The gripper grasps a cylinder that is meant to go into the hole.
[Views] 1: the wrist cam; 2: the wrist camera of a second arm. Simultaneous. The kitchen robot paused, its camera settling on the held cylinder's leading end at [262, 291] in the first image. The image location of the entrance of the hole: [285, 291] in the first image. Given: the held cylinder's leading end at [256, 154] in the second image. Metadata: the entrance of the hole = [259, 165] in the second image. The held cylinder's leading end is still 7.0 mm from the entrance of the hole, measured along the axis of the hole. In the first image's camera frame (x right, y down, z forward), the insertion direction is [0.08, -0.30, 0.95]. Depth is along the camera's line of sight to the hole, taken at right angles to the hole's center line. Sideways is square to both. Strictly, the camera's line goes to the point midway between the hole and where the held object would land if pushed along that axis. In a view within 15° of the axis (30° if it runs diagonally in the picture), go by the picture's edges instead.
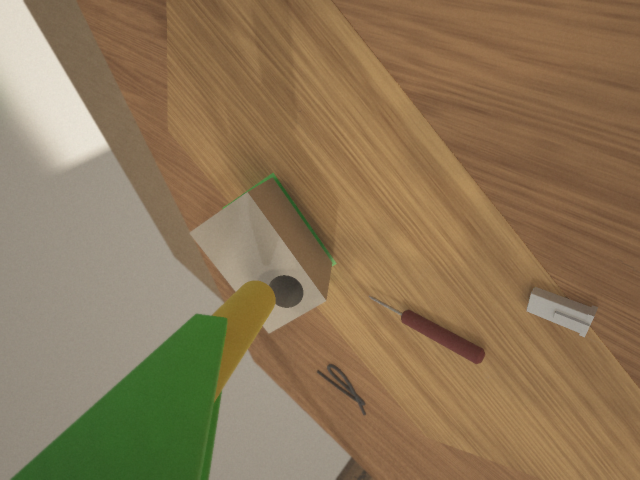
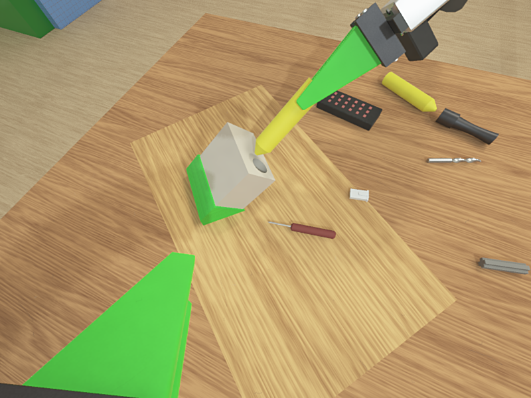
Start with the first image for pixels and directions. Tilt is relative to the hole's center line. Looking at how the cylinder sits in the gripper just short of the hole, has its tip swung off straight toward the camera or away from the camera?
Its tip has swung 5.7° away from the camera.
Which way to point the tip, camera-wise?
Toward the camera.
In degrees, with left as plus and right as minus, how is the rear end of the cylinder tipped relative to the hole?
+4.0°
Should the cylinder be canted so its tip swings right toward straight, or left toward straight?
Left
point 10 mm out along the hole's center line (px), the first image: [282, 299]
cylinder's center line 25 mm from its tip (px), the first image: [249, 307]
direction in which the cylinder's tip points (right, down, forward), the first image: [0.10, -0.19, 0.98]
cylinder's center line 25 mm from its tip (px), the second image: [270, 138]
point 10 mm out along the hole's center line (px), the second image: [265, 160]
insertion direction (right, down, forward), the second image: [-0.66, 0.56, 0.51]
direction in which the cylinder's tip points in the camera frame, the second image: [-0.65, 0.64, 0.42]
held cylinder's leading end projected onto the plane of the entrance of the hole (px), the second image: [252, 157]
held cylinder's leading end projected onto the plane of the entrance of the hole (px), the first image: [265, 286]
